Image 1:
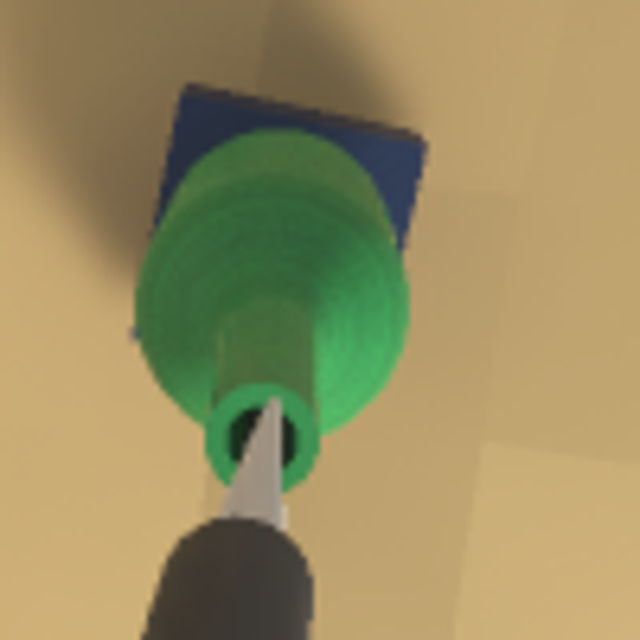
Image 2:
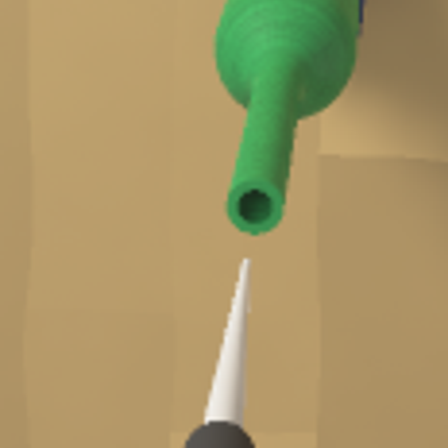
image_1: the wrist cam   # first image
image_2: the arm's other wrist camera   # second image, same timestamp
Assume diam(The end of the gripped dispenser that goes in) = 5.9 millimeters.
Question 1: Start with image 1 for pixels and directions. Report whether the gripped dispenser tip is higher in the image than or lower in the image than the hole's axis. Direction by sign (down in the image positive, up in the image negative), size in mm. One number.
-5
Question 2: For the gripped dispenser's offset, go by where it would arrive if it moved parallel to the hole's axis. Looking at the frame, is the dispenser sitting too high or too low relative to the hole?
Too high
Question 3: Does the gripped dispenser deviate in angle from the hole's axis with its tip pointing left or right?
Right
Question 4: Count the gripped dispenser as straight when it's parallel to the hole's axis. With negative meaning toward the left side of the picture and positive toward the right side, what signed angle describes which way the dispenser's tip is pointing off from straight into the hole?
+2°
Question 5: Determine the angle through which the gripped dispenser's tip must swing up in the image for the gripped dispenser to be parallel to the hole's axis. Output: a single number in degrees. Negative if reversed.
-2
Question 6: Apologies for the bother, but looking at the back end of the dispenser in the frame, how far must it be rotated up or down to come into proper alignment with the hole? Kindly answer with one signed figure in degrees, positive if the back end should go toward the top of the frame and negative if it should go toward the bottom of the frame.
+2°
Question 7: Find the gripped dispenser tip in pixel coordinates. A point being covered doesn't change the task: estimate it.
(274, 405)
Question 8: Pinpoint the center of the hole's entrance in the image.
(262, 441)
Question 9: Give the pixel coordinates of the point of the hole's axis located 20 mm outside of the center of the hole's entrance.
(258, 490)
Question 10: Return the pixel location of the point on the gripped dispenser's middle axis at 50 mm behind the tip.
(240, 570)
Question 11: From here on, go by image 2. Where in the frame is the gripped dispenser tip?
(246, 261)
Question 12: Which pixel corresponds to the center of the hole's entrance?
(255, 207)
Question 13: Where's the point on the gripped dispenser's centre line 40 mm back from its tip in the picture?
(228, 393)
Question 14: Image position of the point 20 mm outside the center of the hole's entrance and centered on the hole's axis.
(244, 263)
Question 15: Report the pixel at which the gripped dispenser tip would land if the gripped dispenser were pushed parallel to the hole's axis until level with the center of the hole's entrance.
(251, 234)
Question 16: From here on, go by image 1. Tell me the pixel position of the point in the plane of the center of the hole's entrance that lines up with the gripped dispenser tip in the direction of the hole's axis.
(275, 384)
